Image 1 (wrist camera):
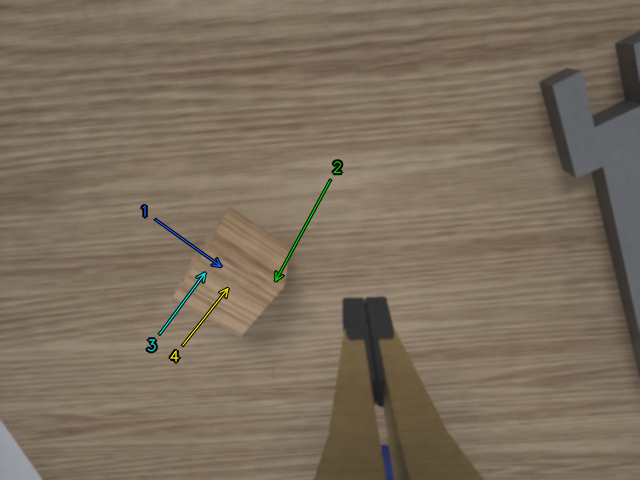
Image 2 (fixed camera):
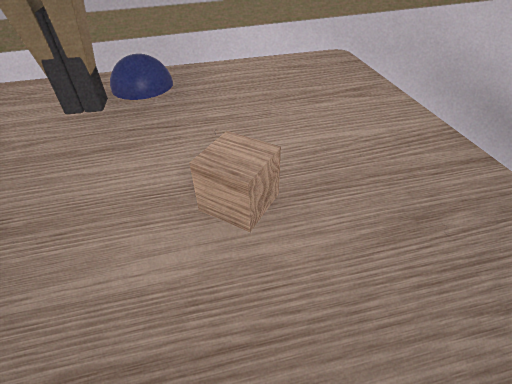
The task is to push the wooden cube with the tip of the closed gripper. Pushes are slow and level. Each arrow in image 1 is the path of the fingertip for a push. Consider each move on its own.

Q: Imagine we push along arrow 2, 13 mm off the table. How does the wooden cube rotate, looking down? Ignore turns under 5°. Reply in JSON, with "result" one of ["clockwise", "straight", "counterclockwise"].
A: {"result": "clockwise"}

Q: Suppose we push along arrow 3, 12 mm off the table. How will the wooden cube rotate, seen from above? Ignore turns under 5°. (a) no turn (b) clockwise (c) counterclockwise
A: b

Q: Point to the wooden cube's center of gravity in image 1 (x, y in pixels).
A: (234, 270)
